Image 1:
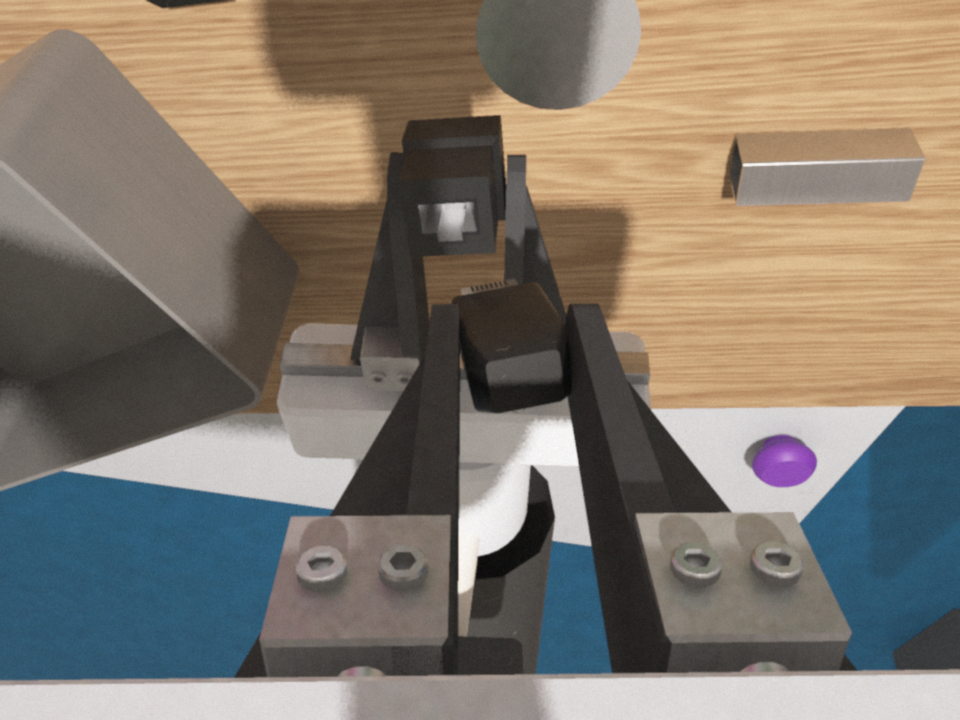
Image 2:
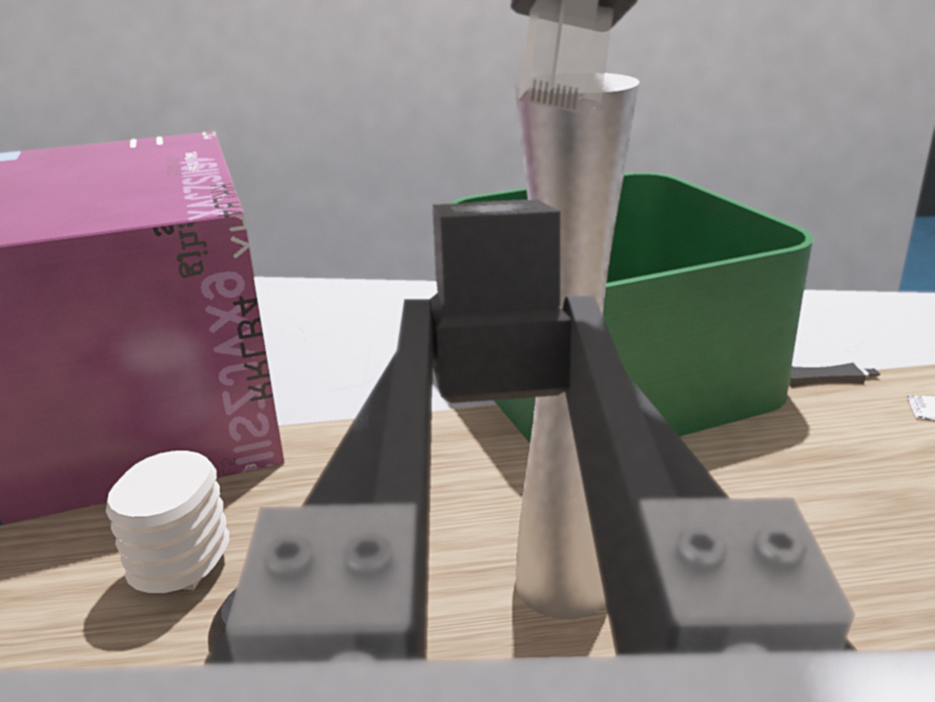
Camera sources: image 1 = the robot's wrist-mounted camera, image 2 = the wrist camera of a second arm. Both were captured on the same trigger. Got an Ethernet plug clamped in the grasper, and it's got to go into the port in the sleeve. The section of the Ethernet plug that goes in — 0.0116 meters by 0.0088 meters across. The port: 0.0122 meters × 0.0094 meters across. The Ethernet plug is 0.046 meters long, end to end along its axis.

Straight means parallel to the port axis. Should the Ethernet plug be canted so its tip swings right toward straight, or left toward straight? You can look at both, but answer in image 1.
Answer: Right
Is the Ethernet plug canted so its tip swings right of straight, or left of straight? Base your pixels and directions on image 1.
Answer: Left
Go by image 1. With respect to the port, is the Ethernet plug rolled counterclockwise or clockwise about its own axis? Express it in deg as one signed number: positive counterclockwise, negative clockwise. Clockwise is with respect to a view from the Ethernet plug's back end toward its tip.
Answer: 4
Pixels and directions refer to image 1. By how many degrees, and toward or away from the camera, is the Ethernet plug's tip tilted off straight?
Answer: 18 degrees, away from the camera.
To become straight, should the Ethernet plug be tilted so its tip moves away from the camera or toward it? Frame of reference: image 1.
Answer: It should be tilted so its tip moves toward the camera.
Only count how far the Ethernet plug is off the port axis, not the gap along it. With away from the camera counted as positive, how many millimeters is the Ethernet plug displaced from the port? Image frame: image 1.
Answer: 7.9 mm
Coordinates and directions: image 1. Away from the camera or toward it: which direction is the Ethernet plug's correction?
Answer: Toward the camera.
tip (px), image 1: (489, 297)
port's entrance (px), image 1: (447, 218)
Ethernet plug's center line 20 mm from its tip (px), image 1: (503, 329)
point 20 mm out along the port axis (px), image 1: (438, 266)
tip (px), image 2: (558, 102)
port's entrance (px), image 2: (492, 207)
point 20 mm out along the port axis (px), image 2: (489, 86)
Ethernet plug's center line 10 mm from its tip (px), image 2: (567, 39)
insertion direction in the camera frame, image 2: [0.04, 0.96, 0.27]
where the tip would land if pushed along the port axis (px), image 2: (559, 211)
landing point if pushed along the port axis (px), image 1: (494, 256)
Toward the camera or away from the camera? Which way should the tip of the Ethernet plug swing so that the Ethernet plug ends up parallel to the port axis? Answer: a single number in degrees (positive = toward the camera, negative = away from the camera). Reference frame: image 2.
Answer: -18
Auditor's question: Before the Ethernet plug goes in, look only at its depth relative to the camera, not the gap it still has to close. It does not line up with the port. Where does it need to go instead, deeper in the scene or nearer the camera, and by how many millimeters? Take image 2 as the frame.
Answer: Deeper in the scene, 8.4 mm
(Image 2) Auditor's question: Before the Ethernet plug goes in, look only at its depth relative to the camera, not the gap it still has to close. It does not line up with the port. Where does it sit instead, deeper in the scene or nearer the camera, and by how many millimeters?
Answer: Nearer the camera, 8.4 mm
